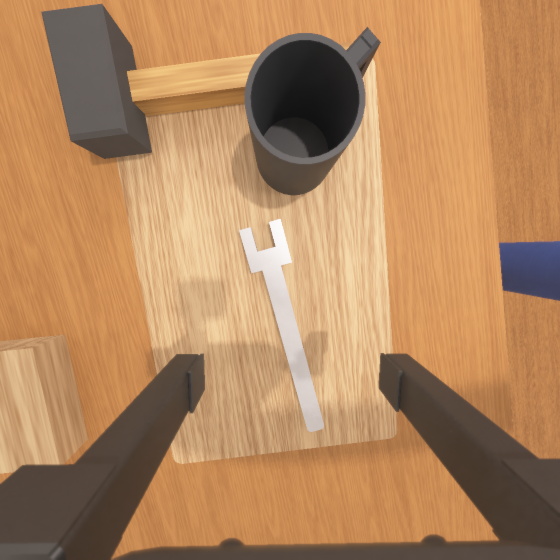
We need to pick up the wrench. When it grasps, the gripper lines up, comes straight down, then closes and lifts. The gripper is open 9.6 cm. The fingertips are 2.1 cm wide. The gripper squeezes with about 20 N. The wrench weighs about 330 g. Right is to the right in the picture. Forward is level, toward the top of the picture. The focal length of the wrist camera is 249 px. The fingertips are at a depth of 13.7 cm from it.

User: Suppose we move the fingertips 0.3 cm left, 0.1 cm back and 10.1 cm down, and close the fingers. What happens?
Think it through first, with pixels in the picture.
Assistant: Open fingertips: [231, 319] and [332, 319]
Their height above the table: 0.6 cm
Way in: clear.
The fingers overlap it by 0.4 cm from their tips.
Width at the pads: 2.2 cm
Once gripped, the pads press on it head-on.
Weight: about 330 g
Center of mass: [286, 322], 0.3 cm horizontally from the middle of where it's gripped
The pads can hold that.
Answer: It's held firmly, and lifts cleanly.

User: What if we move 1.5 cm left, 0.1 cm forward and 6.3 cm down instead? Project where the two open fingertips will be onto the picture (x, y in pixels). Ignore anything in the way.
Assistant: [208, 331] and [328, 331]

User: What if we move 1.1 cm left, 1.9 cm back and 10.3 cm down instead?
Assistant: [223, 337] and [322, 337]

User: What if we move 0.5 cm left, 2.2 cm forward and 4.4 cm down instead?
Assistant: [214, 312] and [348, 312]

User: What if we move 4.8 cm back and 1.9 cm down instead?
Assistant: [215, 427] and [363, 426]

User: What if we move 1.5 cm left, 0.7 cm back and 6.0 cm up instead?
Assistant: [104, 486] and [409, 482]

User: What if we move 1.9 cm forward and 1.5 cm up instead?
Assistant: [194, 349] and [394, 348]

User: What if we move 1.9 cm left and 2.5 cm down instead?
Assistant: [185, 352] and [333, 352]
